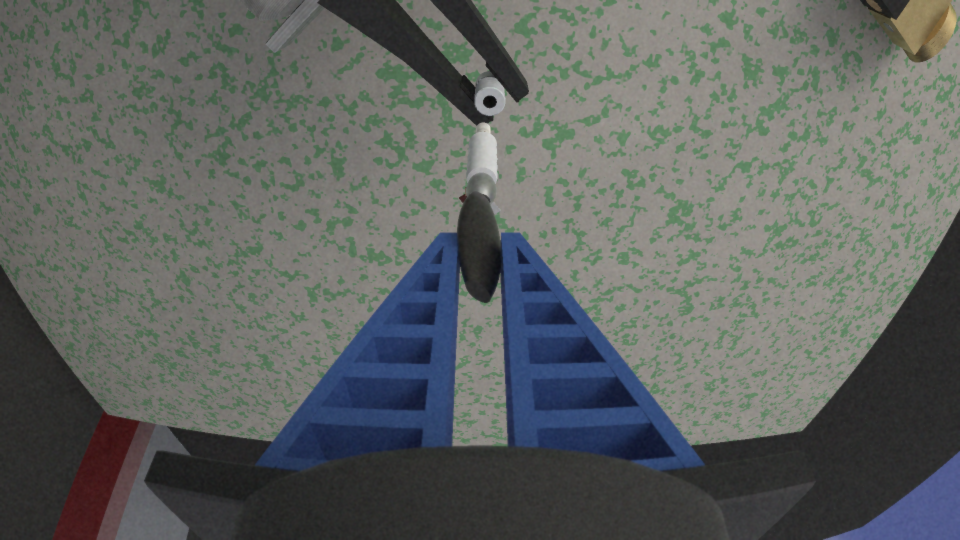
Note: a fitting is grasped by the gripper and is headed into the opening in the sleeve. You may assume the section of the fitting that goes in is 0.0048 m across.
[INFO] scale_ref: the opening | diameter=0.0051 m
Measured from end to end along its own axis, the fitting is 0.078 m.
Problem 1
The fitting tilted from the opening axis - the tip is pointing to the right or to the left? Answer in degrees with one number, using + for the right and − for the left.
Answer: 0
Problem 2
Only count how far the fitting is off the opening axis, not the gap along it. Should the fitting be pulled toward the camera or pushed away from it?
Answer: pulled
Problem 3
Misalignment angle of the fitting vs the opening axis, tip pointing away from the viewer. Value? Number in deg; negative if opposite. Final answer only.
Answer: -2
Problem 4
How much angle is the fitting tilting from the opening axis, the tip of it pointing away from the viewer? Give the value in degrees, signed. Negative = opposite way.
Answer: -2
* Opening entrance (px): (489, 101)
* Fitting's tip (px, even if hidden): (483, 127)
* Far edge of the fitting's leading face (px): (483, 132)
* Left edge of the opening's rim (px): (482, 101)
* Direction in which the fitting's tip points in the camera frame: [0.02, -0.65, 0.76]
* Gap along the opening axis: 21.2 mm
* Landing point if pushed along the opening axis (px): (483, 106)
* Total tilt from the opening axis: 2°
